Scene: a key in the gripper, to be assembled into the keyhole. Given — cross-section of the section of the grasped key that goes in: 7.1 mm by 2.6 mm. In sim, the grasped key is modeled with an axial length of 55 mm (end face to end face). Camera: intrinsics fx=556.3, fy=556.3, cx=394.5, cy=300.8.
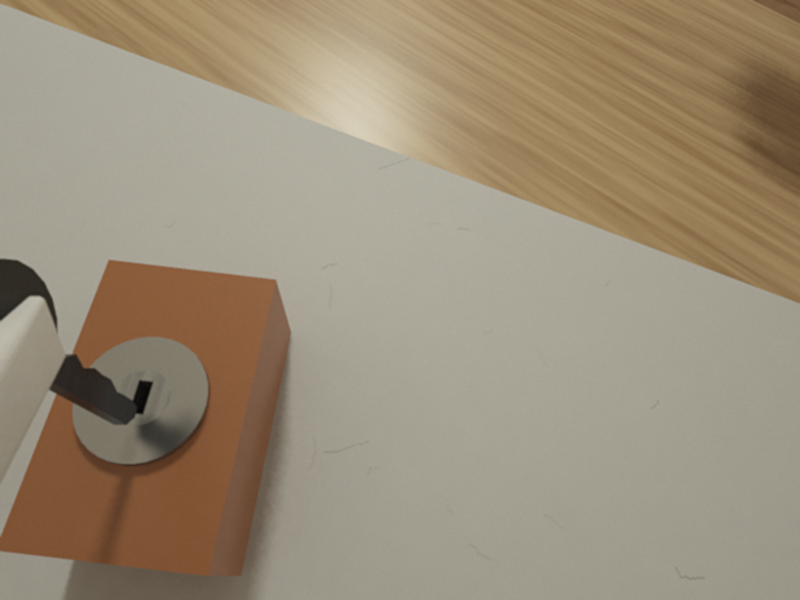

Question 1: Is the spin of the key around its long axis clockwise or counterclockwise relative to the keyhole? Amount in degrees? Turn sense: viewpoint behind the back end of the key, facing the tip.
7 deg counterclockwise

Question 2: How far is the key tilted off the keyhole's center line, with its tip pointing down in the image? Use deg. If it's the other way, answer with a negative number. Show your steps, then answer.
Tip at (130, 412)
20 mm back along its center line: (83, 383)
If it were straight, that would be at (90, 384)
The difference has a component of 0.8 px up in the image
At about 5.24 px/mm, that's 0.8 / 5.24 = 0.2 mm
Its back end leans asin(0.2 / 20) = 1° that way, so its tip points down in the image
Answer: +1

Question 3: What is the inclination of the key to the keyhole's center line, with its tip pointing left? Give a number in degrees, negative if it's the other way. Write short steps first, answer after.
Tip at (130, 412)
20 mm back along its center line: (83, 383)
If it were straight, that would be at (90, 384)
The difference has a component of 7.5 px left
At about 5.41 px/mm, that's 7.5 / 5.41 = 1.4 mm
Its back end leans asin(1.4 / 20) = 4° that way, so its tip points right
Answer: -4

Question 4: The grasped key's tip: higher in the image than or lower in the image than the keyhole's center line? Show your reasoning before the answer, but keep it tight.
Tip at (130, 412), keyhole at (141, 397)
Gap along the axis ≈ 4.1 mm
Pushed straight in, it lands at (136, 417)
Its miss has a component of 20.4 px down in the image
Scale that way ≈ 4.35 px/mm
Offset = 20.4 / 4.35 = 4.7 mm
Answer: Lower

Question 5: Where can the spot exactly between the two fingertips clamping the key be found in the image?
(29, 326)

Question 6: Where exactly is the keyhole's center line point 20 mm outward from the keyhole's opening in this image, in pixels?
(105, 368)

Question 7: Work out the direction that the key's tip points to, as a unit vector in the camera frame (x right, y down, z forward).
[0.02, 0.45, 0.89]

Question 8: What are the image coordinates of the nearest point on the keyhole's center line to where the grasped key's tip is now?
(134, 391)

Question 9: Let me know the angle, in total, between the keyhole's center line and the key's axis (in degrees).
4
